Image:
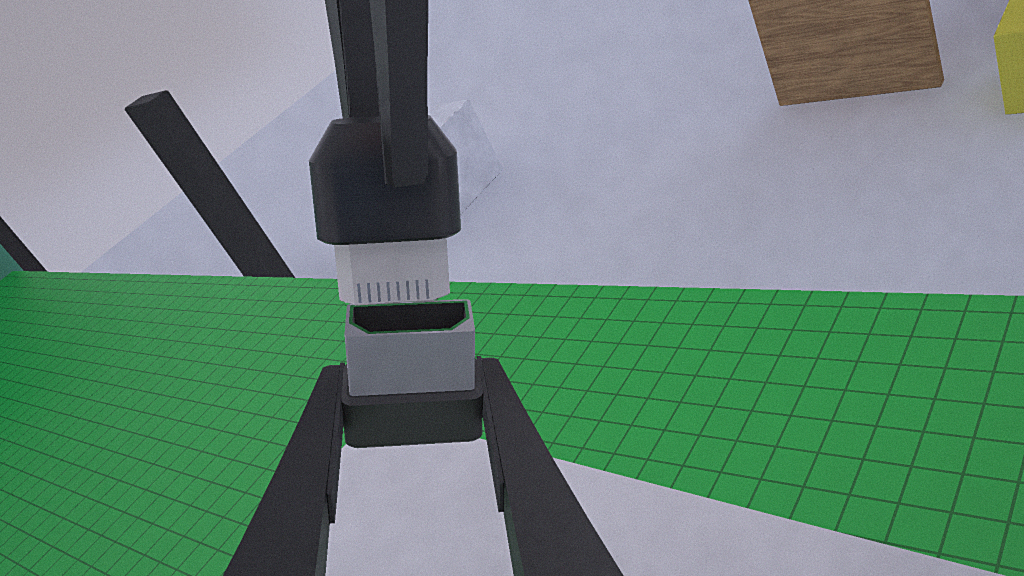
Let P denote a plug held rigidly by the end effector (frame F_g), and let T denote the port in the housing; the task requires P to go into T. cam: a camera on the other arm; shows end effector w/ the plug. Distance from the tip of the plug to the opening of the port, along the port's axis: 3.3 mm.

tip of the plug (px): [395, 296]
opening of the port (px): [409, 317]
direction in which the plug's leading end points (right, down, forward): [0.04, 0.95, 0.30]
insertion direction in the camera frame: [-0.02, 0.87, 0.49]
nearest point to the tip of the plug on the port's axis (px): [409, 301]
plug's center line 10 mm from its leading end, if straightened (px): [392, 246]
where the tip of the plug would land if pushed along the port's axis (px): [396, 312]
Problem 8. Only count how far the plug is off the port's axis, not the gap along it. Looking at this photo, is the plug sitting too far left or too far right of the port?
It's sitting too far left.
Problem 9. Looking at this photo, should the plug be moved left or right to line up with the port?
It should be moved right.
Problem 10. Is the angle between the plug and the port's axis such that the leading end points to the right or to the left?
right
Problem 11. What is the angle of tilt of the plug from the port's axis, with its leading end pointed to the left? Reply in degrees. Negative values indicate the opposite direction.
-1.9
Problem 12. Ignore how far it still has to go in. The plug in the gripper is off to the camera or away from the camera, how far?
Away from the camera, 2.0 mm.
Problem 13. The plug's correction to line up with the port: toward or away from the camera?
Toward
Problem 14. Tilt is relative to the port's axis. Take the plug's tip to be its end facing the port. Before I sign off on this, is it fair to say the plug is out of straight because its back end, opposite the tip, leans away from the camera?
Yes
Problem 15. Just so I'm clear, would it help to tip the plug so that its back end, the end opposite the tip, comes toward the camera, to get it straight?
Yes
